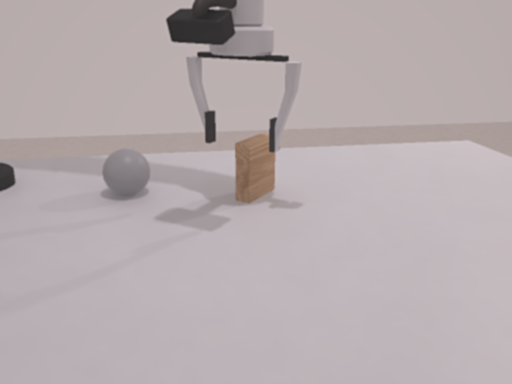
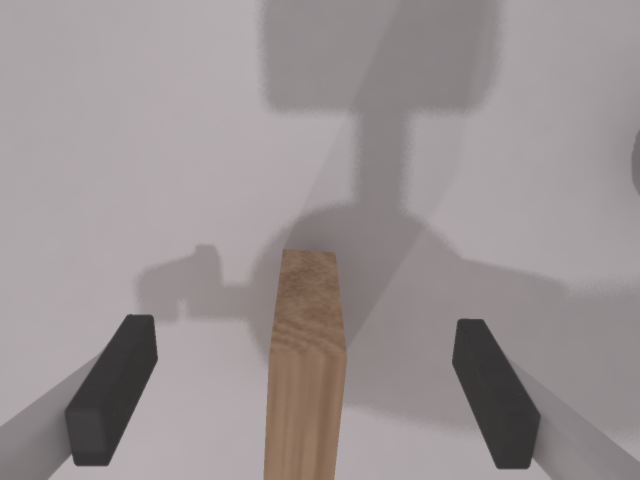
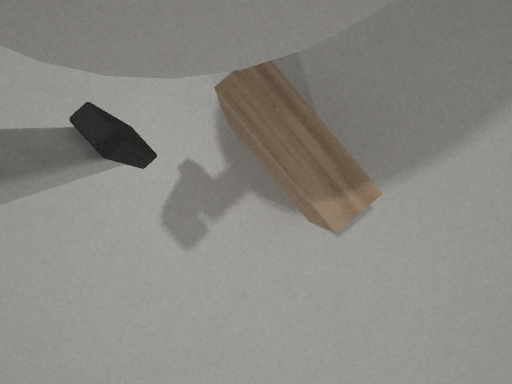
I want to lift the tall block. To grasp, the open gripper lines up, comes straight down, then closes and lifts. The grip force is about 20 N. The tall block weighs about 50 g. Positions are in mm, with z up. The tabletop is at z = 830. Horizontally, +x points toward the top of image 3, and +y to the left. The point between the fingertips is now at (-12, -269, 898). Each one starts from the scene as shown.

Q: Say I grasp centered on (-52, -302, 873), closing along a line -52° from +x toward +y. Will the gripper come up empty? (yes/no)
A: no

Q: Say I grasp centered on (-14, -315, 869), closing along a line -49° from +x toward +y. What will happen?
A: A finger hits the tall block on the way in.

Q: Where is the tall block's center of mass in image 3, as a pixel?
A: (289, 152)

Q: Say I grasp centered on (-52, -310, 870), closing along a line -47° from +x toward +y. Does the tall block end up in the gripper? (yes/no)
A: yes

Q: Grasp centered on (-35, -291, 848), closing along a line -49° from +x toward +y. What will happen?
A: It's held firmly, and lifts cleanly.

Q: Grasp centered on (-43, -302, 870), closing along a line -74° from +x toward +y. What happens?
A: It's held firmly, and lifts cleanly.

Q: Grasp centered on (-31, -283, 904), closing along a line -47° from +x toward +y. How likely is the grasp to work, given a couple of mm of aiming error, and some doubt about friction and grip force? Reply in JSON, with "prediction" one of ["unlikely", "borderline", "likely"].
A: {"prediction": "unlikely"}

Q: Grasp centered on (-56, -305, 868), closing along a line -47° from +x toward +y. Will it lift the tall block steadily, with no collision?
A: Yes.

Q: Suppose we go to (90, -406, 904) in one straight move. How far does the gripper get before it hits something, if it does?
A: About 28 mm

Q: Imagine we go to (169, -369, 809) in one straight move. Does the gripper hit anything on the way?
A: Yes.

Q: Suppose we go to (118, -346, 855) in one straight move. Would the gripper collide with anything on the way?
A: Yes

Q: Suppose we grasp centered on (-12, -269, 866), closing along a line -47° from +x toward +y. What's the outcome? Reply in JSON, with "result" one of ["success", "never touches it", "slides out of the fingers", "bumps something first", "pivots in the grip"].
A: {"result": "success"}
